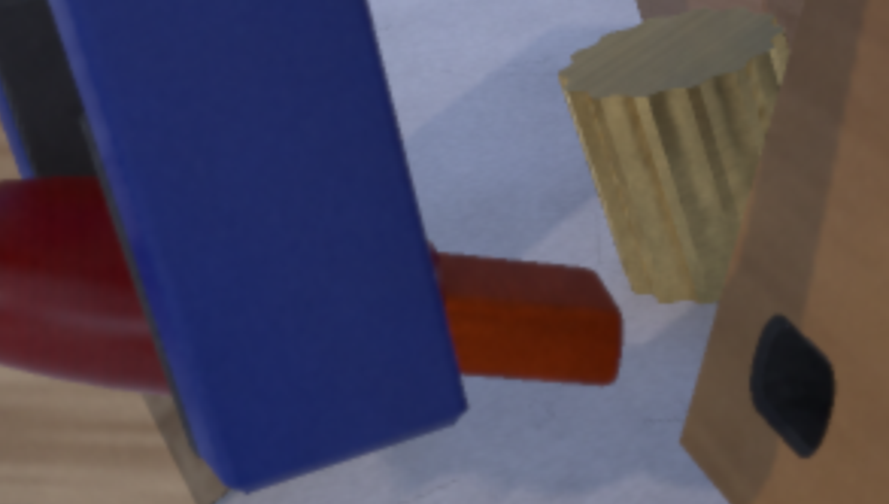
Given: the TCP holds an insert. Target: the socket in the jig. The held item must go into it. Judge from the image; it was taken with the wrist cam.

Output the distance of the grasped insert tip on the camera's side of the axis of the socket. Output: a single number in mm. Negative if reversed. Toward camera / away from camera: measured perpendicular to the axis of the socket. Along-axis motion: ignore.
0.4

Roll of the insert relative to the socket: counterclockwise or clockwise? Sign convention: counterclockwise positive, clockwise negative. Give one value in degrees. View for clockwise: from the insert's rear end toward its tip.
0

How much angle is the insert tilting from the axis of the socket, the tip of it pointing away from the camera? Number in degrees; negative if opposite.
-7

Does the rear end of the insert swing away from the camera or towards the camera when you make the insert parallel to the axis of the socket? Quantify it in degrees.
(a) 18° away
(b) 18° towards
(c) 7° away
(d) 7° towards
d

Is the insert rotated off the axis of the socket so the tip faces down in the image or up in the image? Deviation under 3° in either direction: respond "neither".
up

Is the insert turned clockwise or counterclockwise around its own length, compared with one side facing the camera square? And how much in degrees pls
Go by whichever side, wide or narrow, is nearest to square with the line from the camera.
clockwise, 18°

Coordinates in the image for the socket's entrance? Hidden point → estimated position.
[791, 385]

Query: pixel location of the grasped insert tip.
[603, 326]

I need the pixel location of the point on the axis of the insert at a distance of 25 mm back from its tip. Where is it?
[90, 279]

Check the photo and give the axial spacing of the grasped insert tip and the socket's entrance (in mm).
11.8 mm

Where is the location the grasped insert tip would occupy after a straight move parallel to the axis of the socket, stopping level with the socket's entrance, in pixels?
[798, 360]

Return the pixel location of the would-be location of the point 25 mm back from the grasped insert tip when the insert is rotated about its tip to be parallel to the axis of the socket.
[101, 237]
